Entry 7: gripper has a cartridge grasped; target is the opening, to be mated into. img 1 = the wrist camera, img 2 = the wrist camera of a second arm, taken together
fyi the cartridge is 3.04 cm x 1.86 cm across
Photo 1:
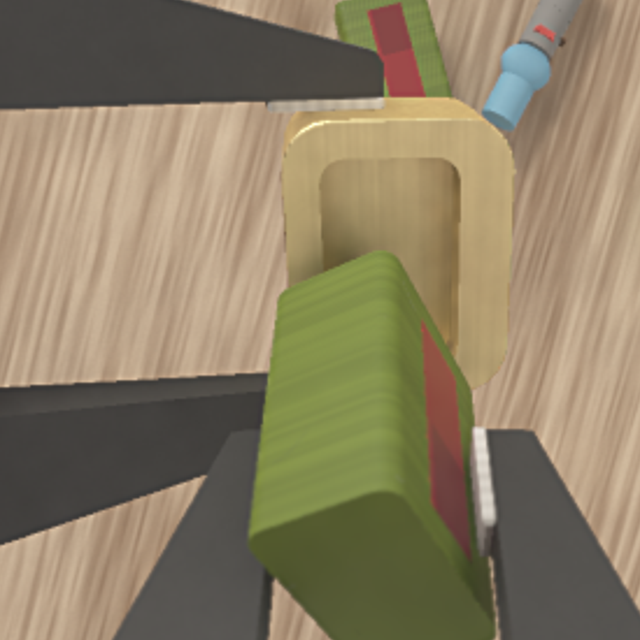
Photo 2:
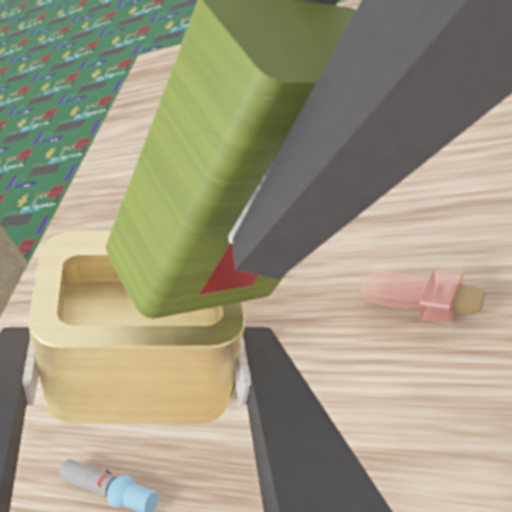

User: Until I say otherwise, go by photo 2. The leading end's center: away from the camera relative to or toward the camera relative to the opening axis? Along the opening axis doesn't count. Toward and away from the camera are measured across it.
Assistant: Toward
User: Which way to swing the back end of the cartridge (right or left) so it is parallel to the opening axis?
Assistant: Left
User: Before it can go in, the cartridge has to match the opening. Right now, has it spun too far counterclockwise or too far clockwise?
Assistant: counterclockwise
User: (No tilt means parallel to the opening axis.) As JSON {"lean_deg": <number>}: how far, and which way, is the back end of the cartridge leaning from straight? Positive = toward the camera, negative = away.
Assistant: {"lean_deg": 3.2}
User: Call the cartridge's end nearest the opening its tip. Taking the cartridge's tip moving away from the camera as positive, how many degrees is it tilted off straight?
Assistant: 3.2°
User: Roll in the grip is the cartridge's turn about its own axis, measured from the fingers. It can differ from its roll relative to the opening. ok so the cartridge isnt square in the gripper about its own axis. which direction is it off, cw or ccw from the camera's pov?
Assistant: ccw
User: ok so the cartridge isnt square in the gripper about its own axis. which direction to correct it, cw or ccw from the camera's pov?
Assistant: cw
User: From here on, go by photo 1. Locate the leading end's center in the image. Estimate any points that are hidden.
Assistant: (378, 350)
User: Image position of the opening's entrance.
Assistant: (391, 270)
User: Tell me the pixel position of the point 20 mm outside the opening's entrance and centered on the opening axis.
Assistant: (404, 311)
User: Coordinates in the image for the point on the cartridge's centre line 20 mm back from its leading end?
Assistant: (379, 443)
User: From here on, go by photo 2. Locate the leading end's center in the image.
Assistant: (191, 268)
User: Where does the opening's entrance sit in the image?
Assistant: (139, 288)
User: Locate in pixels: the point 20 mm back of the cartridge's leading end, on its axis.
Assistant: (237, 187)
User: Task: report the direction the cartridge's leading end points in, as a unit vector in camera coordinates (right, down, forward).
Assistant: [-0.30, 0.56, 0.77]
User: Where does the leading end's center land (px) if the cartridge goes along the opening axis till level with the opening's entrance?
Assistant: (188, 297)
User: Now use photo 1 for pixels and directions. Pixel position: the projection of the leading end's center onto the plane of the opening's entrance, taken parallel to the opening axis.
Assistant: (375, 333)
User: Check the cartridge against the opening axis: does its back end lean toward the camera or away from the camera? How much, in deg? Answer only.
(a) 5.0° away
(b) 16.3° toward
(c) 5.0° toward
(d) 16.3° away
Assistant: d
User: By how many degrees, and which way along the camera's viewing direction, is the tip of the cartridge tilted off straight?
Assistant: 16.3° toward the camera
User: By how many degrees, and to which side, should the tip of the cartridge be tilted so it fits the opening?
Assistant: 7.9° to the left
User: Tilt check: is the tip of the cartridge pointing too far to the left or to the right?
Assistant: right
